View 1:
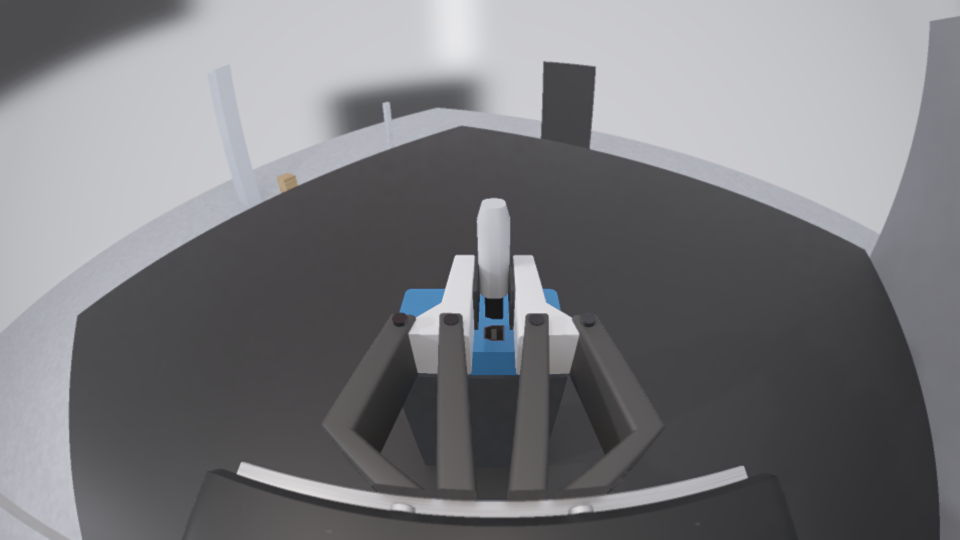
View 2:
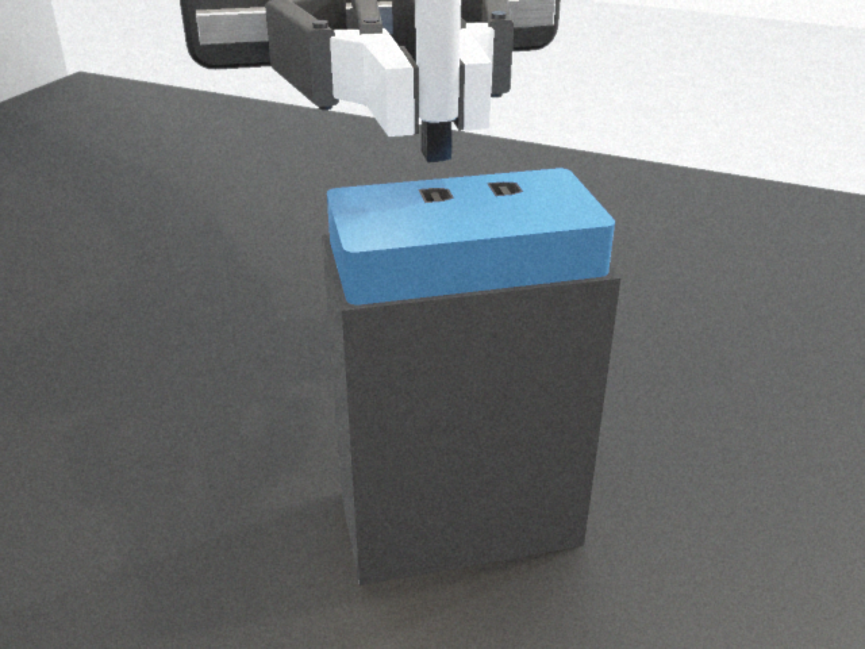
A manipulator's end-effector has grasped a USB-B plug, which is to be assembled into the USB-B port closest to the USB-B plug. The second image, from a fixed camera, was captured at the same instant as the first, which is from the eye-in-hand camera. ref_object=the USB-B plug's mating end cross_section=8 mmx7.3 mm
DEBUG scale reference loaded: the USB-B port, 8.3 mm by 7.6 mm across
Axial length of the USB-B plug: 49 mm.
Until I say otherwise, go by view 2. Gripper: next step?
It's lined up and straight, so push it straight in.

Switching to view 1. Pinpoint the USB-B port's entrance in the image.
(494, 332)

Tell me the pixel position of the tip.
(494, 312)

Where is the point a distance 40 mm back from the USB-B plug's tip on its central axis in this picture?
(493, 226)

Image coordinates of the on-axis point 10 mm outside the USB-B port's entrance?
(494, 316)

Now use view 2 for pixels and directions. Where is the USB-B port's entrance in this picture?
(436, 194)

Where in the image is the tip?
(436, 156)

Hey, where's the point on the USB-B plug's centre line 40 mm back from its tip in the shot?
(438, 10)

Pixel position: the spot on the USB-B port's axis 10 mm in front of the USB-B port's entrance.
(436, 162)

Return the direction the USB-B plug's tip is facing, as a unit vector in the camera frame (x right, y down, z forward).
[-0.01, 0.83, 0.55]

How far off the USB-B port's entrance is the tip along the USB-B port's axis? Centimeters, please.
1.18 cm

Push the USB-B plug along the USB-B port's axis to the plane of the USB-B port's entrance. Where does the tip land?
(436, 194)

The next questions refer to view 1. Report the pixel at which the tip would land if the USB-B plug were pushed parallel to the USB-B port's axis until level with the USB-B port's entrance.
(494, 332)
